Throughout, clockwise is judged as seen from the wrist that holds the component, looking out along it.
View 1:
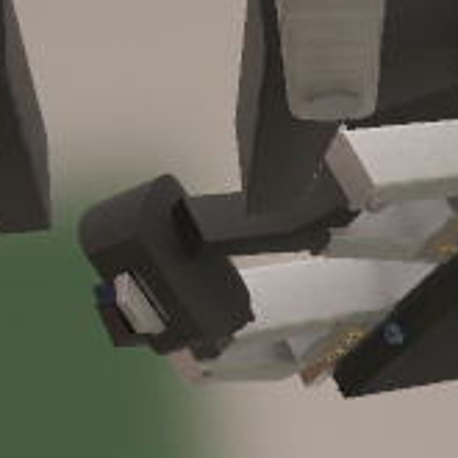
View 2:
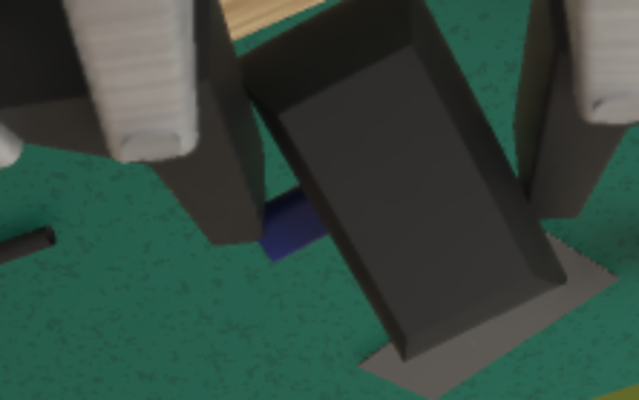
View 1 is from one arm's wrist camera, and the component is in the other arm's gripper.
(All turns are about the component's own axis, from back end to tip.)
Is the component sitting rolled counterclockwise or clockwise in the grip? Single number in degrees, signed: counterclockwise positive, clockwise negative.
24
